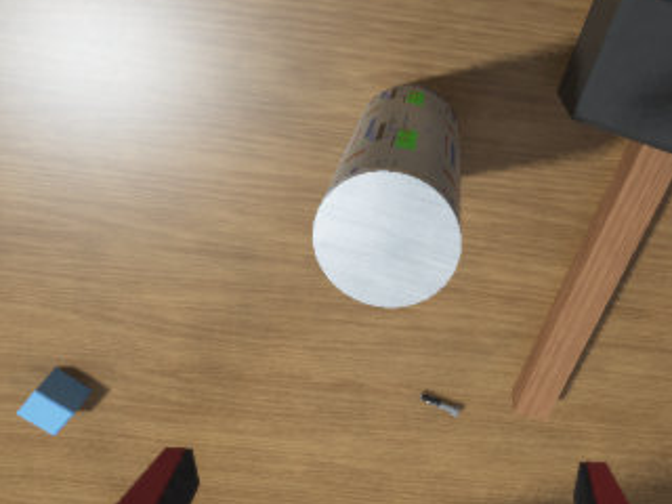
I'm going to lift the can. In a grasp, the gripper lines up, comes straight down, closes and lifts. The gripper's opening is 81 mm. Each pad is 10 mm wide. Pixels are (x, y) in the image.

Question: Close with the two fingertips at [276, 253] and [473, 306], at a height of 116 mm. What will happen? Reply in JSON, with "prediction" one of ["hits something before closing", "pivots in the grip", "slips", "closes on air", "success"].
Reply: {"prediction": "slips"}
